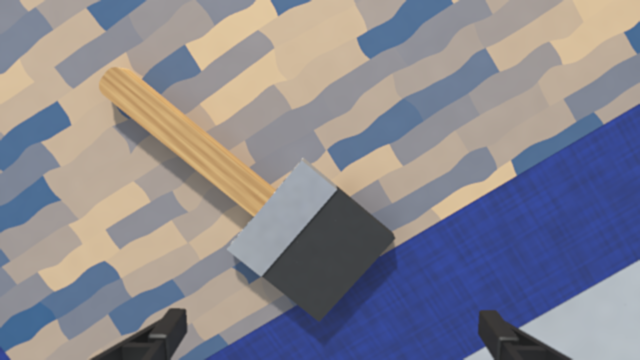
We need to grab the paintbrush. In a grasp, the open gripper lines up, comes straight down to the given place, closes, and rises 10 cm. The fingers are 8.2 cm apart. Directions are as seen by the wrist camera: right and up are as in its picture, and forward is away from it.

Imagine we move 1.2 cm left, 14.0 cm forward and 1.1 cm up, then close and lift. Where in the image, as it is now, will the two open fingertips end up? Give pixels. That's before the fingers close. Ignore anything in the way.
(235, 228) and (373, 229)

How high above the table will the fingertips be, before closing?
0.8 cm

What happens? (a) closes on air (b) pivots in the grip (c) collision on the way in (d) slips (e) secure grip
c

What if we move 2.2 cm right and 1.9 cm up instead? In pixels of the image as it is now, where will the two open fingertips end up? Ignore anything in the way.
(265, 255) and (557, 256)

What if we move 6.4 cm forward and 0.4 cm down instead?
(231, 282) and (424, 283)

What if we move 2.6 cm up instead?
(187, 229) and (477, 230)

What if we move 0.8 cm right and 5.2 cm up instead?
(214, 136) and (504, 135)

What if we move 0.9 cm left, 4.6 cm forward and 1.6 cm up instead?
(200, 241) and (413, 241)

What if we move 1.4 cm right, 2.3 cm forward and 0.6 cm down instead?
(249, 315) and (495, 316)
